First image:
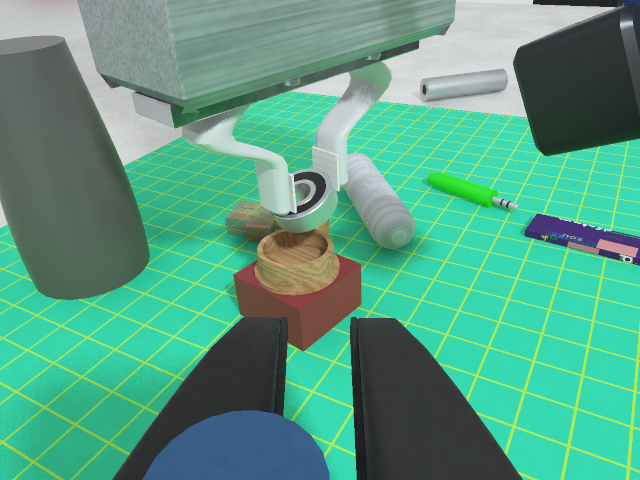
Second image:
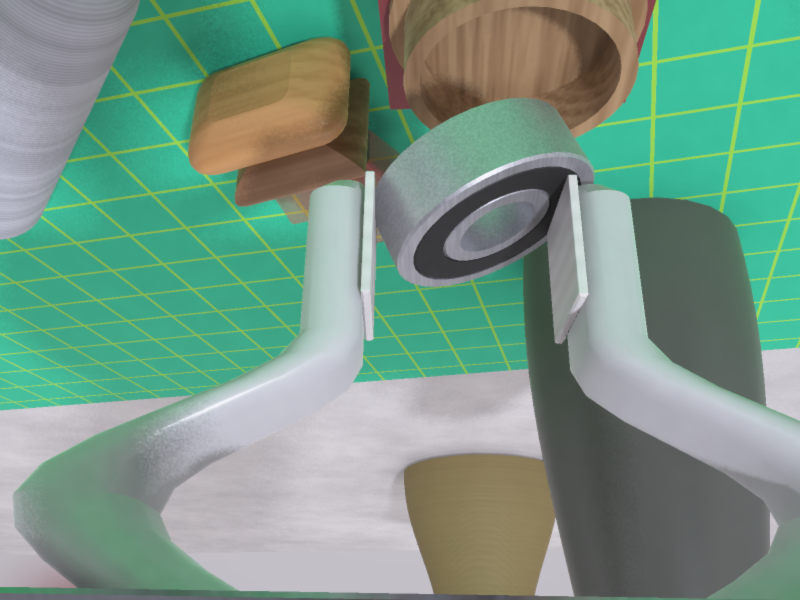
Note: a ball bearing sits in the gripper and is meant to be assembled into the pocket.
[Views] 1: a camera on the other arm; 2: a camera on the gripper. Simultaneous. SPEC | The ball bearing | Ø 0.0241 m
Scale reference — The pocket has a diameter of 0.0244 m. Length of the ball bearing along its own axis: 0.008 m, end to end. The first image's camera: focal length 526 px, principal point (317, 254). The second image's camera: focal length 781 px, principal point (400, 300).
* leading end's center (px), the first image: (306, 206)
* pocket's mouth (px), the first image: (295, 246)
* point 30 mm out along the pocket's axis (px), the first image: (288, 171)
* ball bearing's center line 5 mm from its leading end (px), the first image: (301, 197)
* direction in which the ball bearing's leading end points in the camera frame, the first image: [0.35, 0.59, 0.73]
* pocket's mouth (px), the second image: (518, 82)
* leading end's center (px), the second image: (467, 173)
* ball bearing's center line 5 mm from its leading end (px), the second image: (487, 208)
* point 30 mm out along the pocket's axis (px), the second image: (533, 304)
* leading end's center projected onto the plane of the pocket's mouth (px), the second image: (465, 78)
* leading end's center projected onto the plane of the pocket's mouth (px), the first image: (308, 239)

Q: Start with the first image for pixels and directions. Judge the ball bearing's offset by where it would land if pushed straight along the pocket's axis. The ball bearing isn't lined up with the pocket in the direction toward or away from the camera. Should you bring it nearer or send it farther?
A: Nearer

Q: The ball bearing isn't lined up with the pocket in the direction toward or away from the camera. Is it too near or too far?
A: Too far

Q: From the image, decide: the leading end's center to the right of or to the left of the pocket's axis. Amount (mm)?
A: 5.3 mm right

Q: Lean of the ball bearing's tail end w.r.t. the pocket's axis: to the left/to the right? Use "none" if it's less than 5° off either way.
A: left

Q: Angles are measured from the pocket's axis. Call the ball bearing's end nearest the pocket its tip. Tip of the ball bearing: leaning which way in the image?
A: Right

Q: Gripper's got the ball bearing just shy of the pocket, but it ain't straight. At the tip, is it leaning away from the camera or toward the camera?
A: Away

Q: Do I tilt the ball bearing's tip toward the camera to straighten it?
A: Yes.
